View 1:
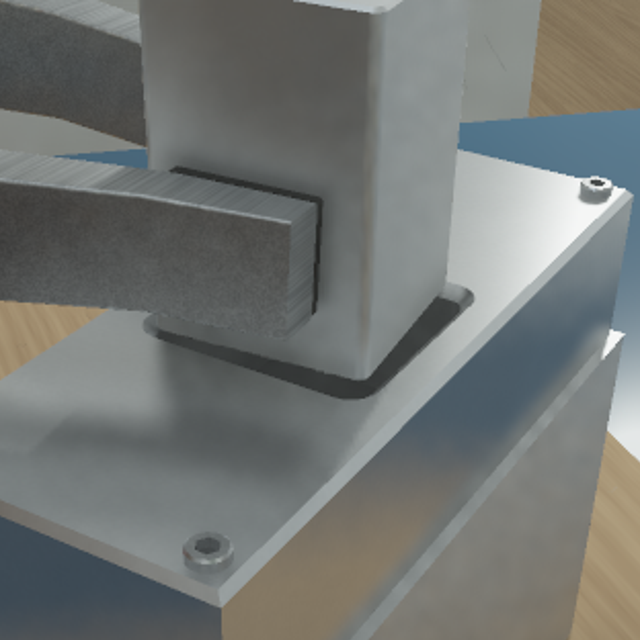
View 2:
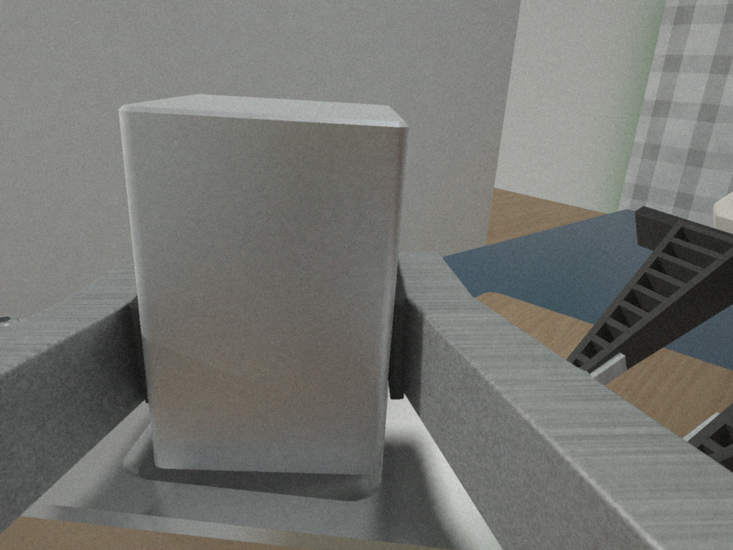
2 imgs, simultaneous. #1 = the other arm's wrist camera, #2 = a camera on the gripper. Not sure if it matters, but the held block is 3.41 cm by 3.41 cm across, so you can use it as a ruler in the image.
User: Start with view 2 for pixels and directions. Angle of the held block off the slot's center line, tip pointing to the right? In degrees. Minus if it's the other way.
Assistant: 0

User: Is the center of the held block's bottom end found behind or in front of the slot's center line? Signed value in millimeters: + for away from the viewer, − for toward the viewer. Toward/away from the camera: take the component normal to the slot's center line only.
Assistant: -0.8

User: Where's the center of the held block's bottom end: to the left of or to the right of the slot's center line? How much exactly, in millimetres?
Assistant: 1.0 mm right

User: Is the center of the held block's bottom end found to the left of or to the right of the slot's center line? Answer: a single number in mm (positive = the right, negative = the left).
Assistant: 1.0

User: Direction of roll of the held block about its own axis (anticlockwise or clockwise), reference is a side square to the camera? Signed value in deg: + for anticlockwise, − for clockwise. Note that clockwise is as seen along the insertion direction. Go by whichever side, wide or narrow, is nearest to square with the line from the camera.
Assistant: -7

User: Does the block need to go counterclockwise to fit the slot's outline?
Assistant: No

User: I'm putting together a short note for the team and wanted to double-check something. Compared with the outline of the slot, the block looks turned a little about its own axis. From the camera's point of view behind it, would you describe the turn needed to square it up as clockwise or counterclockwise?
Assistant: Clockwise
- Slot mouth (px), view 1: (312,310)
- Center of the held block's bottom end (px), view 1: (305,306)
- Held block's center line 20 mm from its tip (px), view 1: (308,184)
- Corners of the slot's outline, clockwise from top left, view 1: (148,327), (275,239), (468,294), (357,396)
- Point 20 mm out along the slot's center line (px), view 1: (315,188)
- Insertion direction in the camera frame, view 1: [-0.03, 0.81, 0.59]
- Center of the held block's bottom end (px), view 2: (281,407)
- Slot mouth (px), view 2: (275,409)
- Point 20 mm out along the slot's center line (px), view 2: (275,309)
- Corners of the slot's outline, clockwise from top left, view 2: (213,352), (380,368), (366,493), (130,467)
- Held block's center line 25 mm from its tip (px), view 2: (281,277)
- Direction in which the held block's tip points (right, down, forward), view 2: [-0.06, 0.93, 0.35]
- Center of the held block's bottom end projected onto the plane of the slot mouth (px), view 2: (281,412)
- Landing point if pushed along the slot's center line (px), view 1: (305,312)
